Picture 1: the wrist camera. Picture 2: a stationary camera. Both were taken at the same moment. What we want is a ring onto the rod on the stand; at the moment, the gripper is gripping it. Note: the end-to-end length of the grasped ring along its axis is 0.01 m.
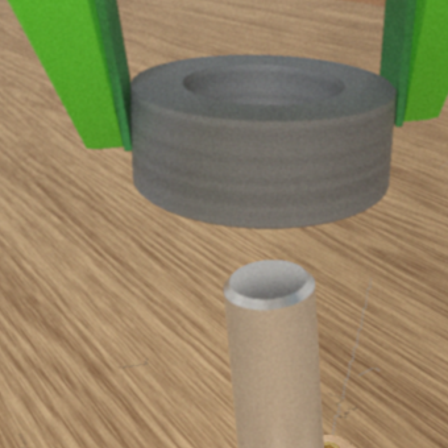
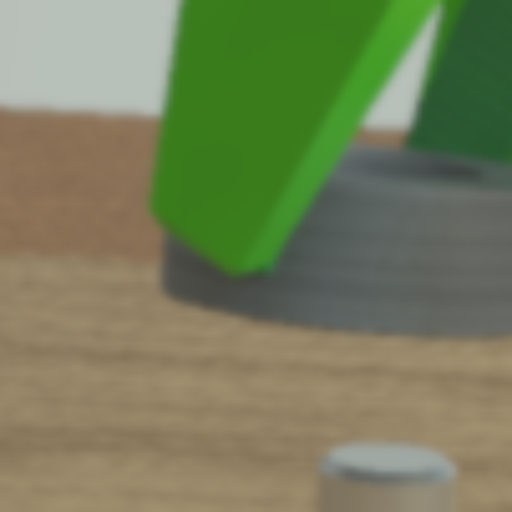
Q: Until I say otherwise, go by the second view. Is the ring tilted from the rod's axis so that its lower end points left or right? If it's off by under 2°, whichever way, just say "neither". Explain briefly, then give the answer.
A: Lower end at (351, 307)
10 mm back along its center line: (365, 168)
If it were straight, that would be at (358, 169)
The difference has a component of 6.5 px right
At about 14.2 px/mm, that's 6.5 / 14.2 = 0.5 mm
Its rear end leans asin(0.5 / 10) = 3° that way, so its lower end points left
Final answer: left

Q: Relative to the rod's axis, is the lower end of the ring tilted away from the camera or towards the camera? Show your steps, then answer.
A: If it were straight, the ring would be seen about 78° from end-on
It's seen about 83° from end-on
Its rear end leans 83 - 78 = 5° away from the camera, so its lower end points towards the camera
Final answer: towards

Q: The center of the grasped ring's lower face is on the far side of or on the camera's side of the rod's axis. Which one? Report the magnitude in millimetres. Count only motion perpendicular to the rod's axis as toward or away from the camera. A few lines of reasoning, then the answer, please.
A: The second view: lower end at (351, 307), rod at (388, 457)
The first view: lower end at (261, 176), rod at (268, 278)
Let g be the gap along the axis, d the offset away from the second view's camera, and s the offset to the right in the second view
s ≈ -3.2 mm
In the second view it looks 10.5 mm out along the axis: 0.97 g + 0.24 d = 10.5
In the first view it looks 0.0 mm across the axis (right is positive): 0.82 d + 0.57 s = 0.0
Solving: g = 10.3 mm, d = 2.2 mm
Final answer: far side, 2.2 mm
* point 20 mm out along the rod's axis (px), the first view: (255, 100)
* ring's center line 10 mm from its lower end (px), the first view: (263, 86)
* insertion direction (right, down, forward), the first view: [0.06, 0.96, 0.29]
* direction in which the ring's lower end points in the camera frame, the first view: [-0.03, 0.96, 0.27]
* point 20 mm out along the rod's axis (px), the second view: (403, 181)
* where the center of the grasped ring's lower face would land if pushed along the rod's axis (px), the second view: (344, 447)
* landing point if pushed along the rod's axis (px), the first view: (267, 261)
